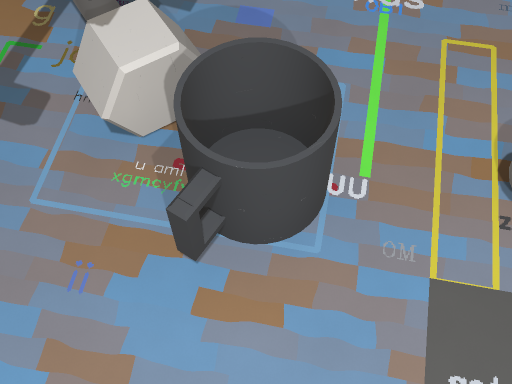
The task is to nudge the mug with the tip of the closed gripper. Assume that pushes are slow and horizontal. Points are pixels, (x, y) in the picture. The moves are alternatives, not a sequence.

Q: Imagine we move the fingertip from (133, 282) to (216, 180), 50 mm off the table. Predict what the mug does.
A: It slides along with almost no turn.

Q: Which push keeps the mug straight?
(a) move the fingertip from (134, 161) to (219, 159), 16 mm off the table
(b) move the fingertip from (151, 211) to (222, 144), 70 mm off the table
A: (b)

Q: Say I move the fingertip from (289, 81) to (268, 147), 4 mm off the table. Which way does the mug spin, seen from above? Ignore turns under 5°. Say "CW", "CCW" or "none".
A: none
